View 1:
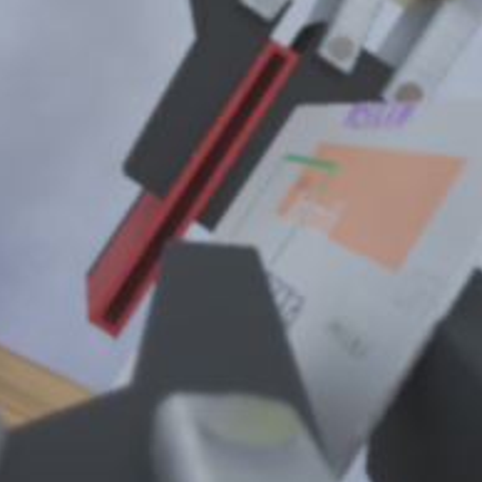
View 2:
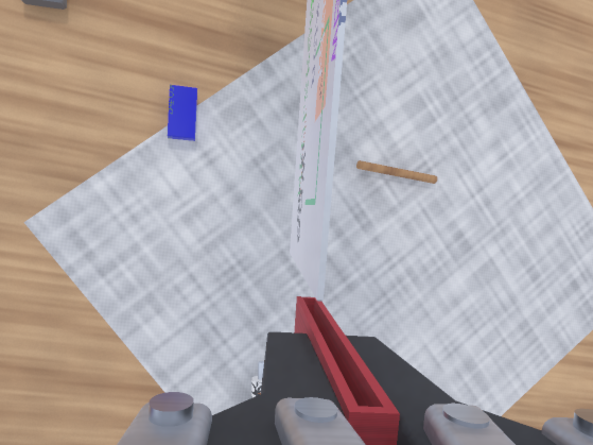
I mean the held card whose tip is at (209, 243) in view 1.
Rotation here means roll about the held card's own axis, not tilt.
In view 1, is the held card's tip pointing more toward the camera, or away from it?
Away
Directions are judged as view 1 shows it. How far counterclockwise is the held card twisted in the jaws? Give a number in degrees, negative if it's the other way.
-30
